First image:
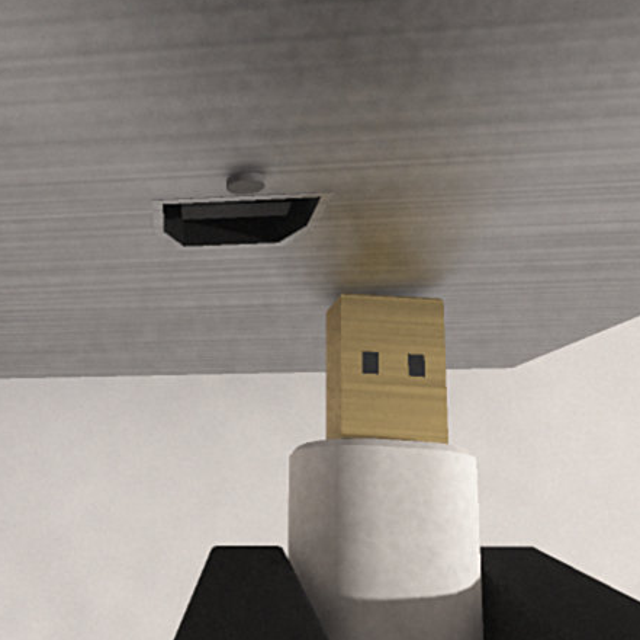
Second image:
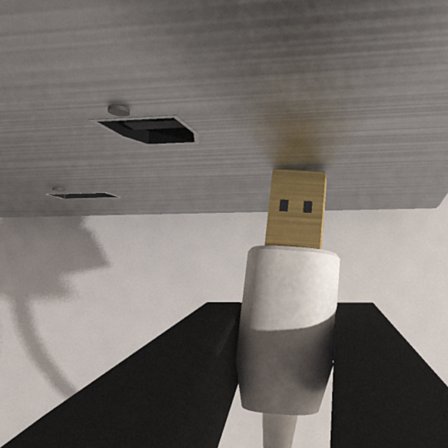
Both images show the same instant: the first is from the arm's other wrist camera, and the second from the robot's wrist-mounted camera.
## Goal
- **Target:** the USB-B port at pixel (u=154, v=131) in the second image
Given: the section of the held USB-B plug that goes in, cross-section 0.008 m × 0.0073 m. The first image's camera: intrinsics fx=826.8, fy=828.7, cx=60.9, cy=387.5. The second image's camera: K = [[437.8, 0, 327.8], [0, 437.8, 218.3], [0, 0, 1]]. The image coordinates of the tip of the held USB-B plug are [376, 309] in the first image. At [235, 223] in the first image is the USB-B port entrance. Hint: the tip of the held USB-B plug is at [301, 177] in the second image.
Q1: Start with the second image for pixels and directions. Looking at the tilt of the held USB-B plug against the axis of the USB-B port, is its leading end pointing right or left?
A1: Right
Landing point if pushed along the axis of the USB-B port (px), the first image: [376, 301]
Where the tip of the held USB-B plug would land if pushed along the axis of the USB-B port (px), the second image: [301, 172]
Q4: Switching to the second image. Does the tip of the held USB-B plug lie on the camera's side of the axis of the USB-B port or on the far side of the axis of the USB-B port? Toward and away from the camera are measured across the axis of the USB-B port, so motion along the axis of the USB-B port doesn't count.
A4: Far side
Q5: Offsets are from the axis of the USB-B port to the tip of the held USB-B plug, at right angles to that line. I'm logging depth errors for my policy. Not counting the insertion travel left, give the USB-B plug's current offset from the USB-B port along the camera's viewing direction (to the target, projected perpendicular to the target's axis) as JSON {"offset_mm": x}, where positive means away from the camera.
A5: {"offset_mm": 15.4}
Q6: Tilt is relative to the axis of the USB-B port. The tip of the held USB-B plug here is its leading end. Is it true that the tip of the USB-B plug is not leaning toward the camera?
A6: Yes
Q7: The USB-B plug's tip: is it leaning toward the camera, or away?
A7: away
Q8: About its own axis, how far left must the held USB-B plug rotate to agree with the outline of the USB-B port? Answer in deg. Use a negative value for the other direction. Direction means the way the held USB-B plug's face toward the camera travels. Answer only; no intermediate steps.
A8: +5
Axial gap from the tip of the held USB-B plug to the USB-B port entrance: 0.7 mm
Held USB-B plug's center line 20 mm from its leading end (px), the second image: [289, 306]
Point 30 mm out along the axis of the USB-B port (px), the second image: [138, 406]
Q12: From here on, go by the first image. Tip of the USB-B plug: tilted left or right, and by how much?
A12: Right by 2°
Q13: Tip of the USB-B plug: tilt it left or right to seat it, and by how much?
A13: Left by 2°
